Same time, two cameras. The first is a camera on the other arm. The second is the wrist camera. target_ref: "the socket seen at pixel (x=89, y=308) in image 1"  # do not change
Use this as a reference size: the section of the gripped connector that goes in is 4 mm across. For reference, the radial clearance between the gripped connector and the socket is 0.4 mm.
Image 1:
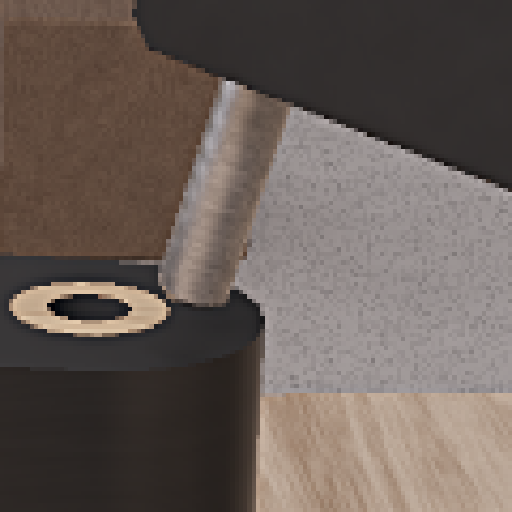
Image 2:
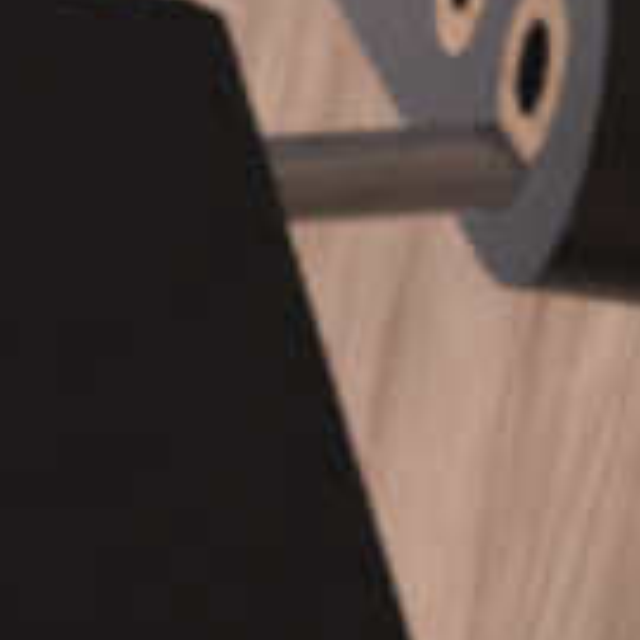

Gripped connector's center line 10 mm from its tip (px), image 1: [243, 132]
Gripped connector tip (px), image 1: [189, 297]
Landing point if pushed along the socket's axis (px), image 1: [188, 331]
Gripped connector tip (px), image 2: [507, 166]
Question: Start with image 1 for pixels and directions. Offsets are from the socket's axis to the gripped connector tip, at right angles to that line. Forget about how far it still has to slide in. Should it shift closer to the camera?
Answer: No
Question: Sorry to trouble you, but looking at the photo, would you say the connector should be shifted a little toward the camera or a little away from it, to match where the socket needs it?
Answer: away
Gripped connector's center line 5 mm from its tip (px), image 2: [407, 172]
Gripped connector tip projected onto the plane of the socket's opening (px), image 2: [549, 172]
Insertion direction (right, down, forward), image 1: [-0.05, 0.92, 0.40]
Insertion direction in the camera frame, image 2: [0.98, 0.14, 0.16]
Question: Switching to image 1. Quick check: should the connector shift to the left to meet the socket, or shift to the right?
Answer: It should shift to the left.
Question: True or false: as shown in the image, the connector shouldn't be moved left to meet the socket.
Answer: False
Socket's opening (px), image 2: [533, 67]
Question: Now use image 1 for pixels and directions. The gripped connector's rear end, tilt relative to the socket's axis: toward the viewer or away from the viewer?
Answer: Toward
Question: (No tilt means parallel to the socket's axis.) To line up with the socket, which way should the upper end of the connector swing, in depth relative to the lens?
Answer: Away from the lens
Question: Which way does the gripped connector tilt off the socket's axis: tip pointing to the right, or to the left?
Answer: Left
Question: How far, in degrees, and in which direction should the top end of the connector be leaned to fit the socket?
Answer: 14° to the left
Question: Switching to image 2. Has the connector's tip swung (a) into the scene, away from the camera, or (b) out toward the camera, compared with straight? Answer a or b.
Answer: a
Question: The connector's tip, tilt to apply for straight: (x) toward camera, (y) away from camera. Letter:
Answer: x
